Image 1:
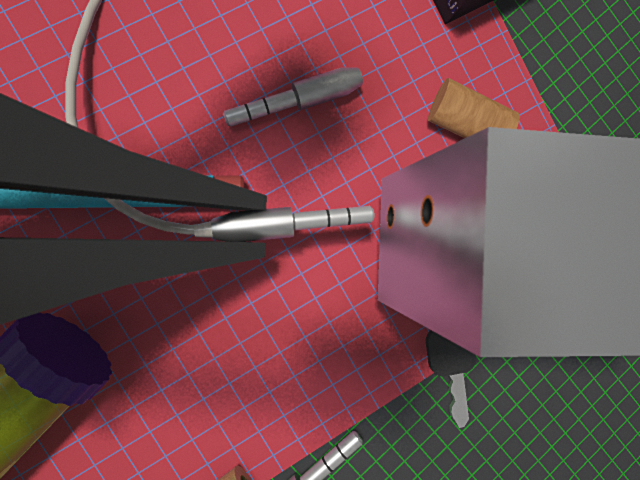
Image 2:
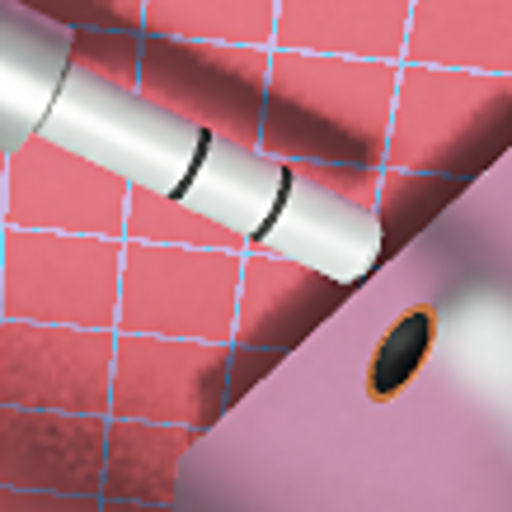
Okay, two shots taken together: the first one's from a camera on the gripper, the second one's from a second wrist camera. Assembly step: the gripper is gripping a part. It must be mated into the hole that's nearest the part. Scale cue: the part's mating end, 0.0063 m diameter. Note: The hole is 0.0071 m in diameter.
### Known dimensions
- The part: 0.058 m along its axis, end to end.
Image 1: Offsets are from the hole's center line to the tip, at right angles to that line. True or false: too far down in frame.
False
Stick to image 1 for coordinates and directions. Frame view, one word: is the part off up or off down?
up
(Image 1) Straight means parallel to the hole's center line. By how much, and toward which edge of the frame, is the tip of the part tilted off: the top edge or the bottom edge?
8° toward the top edge
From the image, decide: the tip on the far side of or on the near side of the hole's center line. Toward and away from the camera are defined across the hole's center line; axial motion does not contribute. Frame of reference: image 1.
Far side
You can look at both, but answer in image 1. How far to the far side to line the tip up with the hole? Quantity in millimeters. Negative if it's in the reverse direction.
-8.1
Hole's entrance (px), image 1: (390, 216)
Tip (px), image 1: (372, 214)
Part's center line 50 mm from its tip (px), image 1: (235, 227)
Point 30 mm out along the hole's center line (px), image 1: (305, 213)
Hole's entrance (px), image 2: (401, 352)
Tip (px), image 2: (367, 251)
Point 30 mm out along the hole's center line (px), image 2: (92, 155)
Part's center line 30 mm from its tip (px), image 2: (40, 91)
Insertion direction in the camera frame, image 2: [0.80, 0.53, 0.29]
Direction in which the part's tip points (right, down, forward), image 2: [0.87, 0.44, 0.22]
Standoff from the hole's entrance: 4.3 mm
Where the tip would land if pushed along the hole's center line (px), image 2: (407, 277)
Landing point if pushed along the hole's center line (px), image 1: (383, 214)
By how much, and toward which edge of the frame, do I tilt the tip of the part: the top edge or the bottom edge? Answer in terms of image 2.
7° toward the bottom edge
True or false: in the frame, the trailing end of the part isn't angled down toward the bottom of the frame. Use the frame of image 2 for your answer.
False
